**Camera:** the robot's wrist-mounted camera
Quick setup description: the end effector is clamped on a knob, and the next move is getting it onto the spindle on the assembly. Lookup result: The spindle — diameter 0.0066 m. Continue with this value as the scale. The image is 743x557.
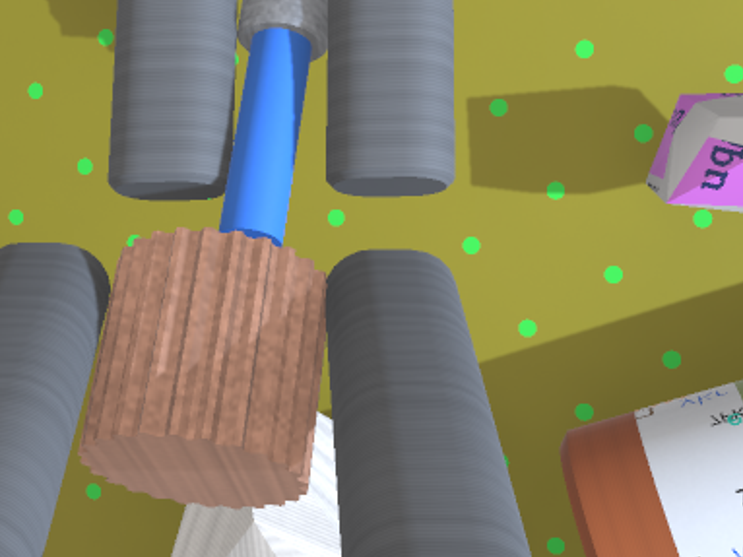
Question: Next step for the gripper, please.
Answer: Swing the knob's back end 5.3 degrees to the far side, pivoting on its leading end. Move the knob 1.9 mm right. Then push it straight on.
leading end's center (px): [224, 278]
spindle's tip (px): [249, 241]
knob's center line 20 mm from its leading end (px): [193, 472]
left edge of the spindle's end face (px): [217, 236]
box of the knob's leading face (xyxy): [126, 231, 323, 320]
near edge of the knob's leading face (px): [231, 233]
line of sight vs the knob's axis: 64.8 degrees
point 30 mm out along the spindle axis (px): [201, 540]
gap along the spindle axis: 4.4 mm
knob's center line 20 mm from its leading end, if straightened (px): [191, 476]
